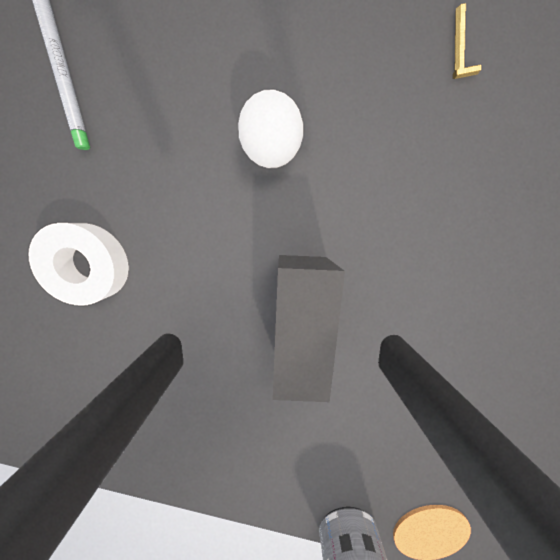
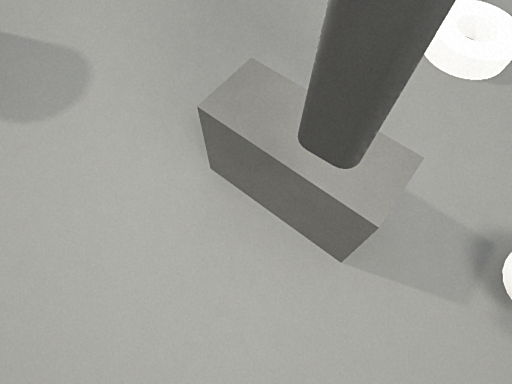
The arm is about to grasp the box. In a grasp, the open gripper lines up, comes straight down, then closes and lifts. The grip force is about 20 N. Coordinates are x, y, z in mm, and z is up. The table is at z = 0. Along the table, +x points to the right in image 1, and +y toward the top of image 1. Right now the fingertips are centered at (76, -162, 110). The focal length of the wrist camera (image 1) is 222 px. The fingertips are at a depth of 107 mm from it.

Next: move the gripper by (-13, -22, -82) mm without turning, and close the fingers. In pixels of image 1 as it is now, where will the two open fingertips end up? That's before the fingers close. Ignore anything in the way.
(211, 321) and (320, 321)

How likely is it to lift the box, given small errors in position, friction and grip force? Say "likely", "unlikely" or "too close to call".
unlikely

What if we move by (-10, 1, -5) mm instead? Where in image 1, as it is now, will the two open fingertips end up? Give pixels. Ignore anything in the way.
(166, 345) and (354, 346)

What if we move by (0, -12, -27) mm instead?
(204, 344) and (357, 345)

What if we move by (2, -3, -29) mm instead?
(206, 330) and (361, 330)

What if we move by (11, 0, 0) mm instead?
(206, 352) and (402, 353)

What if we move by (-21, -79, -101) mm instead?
(213, 365) and (307, 366)

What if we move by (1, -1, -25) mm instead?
(203, 330) and (362, 331)

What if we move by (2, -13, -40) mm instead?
(213, 336) and (353, 336)

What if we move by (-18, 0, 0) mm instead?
(145, 352) and (340, 354)
